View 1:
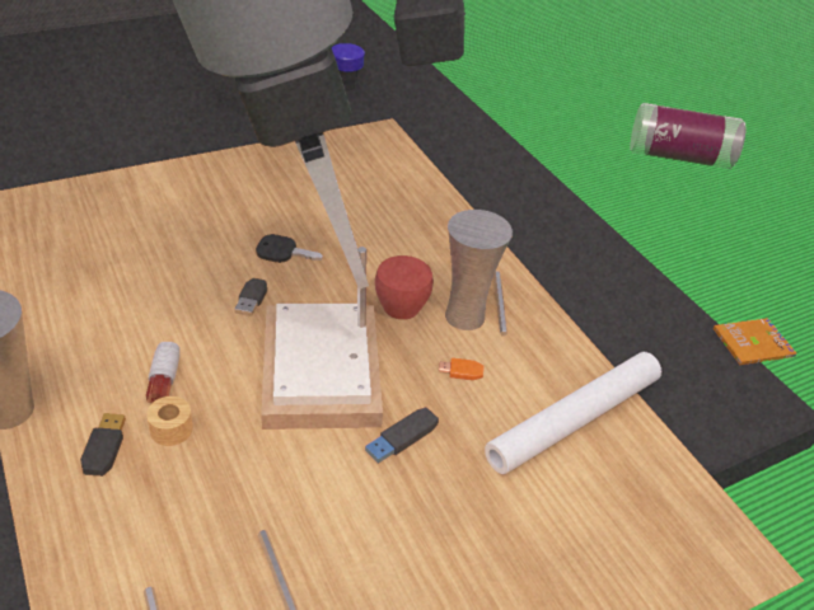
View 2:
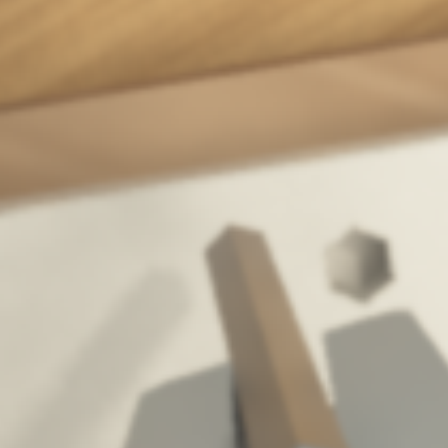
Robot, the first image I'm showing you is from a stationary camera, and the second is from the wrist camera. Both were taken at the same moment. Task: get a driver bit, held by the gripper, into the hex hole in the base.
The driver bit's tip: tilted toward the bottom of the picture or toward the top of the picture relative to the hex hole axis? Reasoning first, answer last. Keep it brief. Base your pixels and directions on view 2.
Tip at (237, 258)
50 mm back along its center line: (293, 436)
If it were straight, that would be at (219, 403)
The difference has a component of 34.6 px toward the bottom of the picture
At about 20.54 px/mm, that's 34.6 / 20.54 = 1.7 mm
Its rear end leans asin(1.7 / 50) = 2° that way, so its tip points toward the top of the picture
=> up
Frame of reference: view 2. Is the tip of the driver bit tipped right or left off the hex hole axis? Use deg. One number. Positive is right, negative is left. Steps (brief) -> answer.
Tip at (237, 258)
50 mm back along its center line: (293, 436)
If it were straight, that would be at (219, 403)
The difference has a component of 74.6 px right
At about 18.91 px/mm, that's 74.6 / 18.91 = 3.9 mm
Its rear end leans asin(3.9 / 50) = 4° that way, so its tip points left
=> -4
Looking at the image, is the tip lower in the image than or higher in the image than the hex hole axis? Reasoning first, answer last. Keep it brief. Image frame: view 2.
Tip at (237, 258), hex hole at (359, 266)
Gap along the axis ≈ 17.1 mm
Pushed straight in, it lands at (242, 226)
Its miss has a component of 39.9 px toward the top of the picture
Scale that way ≈ 13.18 px/mm
Offset = 39.9 / 13.18 = 3.0 mm
=> higher
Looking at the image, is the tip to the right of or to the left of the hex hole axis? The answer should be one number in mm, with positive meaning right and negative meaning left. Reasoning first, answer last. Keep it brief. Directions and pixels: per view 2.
Tip at (237, 258), hex hole at (359, 266)
Gap along the axis ≈ 17.1 mm
Pushed straight in, it lands at (242, 226)
Its miss has a component of 117.0 px left
Scale that way ≈ 12.34 px/mm
Offset = 117.0 / 12.34 = 9.5 mm
=> -9.5
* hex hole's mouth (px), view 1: (353, 355)
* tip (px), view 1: (361, 325)
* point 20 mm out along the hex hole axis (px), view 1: (355, 332)
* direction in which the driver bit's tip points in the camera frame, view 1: [-0.04, 0.69, 0.72]
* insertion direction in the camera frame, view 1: [-0.08, 0.74, 0.66]
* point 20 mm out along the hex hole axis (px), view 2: (367, 309)
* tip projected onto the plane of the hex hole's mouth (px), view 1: (360, 345)
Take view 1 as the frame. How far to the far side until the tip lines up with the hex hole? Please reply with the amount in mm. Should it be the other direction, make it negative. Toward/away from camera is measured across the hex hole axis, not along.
-9.3
